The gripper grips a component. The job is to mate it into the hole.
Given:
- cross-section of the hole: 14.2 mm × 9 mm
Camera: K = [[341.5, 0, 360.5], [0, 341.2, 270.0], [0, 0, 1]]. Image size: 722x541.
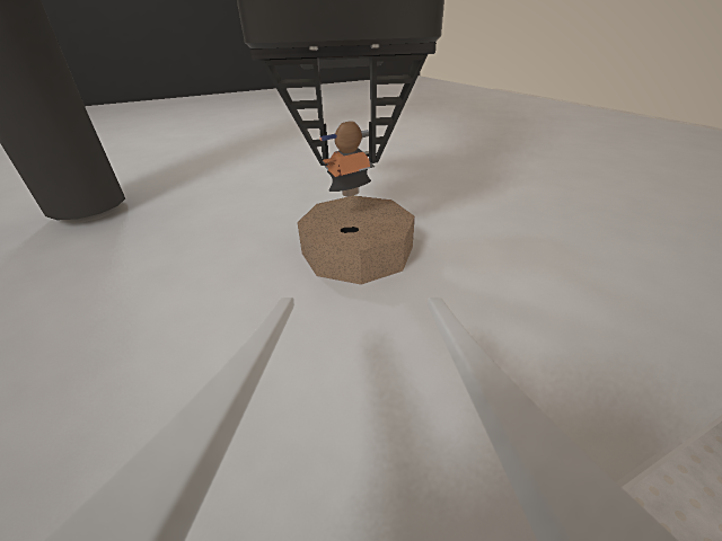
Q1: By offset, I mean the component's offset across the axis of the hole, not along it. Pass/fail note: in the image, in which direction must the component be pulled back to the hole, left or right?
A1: Left
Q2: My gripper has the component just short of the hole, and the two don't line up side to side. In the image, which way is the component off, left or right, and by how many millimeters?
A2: Right, 2.3 mm
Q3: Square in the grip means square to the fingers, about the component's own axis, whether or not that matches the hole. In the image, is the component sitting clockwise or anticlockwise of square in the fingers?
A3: anticlockwise
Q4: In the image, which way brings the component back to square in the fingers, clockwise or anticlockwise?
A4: clockwise
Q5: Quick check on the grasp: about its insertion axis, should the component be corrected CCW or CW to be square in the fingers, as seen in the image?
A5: CW
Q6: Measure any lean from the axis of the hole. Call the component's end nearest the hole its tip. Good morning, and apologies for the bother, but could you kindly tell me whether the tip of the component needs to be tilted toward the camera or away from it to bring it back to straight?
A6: Toward
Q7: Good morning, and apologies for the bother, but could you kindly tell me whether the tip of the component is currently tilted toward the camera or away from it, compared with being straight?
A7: Away
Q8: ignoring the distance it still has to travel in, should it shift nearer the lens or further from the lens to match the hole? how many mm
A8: nearer the lens, 20.6 mm
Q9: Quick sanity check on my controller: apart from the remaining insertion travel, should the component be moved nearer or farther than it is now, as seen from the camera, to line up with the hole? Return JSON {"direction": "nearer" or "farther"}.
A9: {"direction": "nearer"}
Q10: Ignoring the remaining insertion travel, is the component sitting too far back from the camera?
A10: Yes.
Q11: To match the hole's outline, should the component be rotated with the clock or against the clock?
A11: with
